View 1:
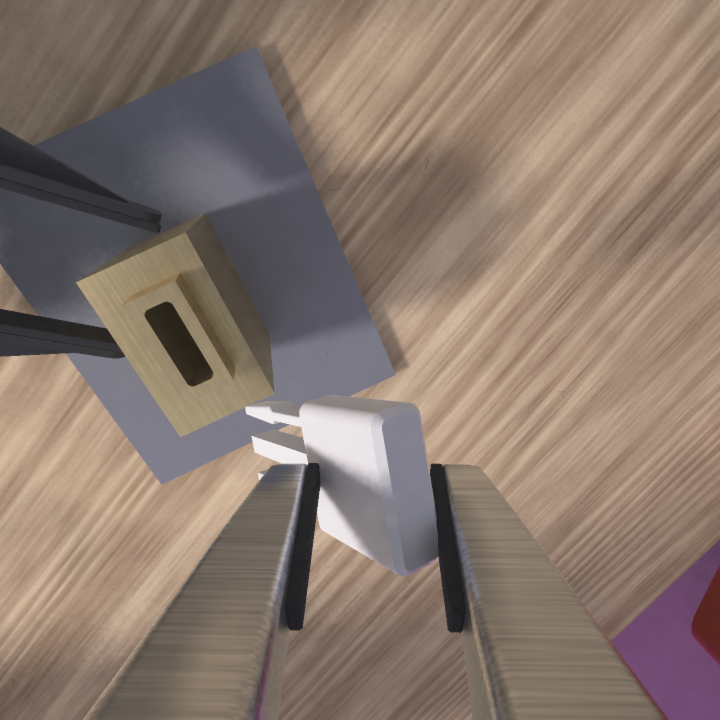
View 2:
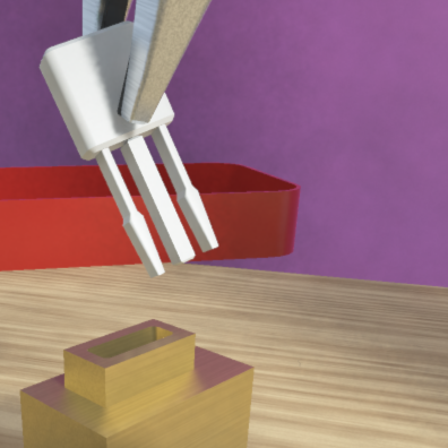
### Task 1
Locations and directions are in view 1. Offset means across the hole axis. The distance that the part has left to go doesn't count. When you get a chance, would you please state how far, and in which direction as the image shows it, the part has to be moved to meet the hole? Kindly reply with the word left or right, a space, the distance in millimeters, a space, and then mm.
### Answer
left 20 mm
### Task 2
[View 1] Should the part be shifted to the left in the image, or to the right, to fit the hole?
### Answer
It should be shifted to the left.
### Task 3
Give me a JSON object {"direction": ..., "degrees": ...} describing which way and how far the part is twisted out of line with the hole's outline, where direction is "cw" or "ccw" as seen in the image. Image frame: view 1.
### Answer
{"direction": "cw", "degrees": 20}
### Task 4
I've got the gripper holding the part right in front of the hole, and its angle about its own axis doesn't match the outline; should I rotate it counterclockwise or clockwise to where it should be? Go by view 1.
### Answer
Rotate it 20° counterclockwise.
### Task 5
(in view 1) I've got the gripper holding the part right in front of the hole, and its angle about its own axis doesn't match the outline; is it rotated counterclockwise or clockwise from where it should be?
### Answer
It's rotated 20° clockwise from where it should be.
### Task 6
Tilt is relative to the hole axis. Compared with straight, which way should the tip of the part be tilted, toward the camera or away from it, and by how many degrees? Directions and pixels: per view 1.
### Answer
Toward the camera, 24°
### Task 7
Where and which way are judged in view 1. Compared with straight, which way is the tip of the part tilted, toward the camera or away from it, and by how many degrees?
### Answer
Away from the camera, 24°
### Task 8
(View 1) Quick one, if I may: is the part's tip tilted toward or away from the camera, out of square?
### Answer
Away
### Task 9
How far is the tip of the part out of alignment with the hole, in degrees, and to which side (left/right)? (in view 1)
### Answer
17 degrees, left
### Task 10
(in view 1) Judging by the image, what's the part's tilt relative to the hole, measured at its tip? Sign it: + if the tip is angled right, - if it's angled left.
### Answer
-17°
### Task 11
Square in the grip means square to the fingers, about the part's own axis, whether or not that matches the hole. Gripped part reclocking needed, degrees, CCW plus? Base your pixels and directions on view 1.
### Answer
-11°
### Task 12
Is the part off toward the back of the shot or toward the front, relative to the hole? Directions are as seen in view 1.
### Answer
Toward the back
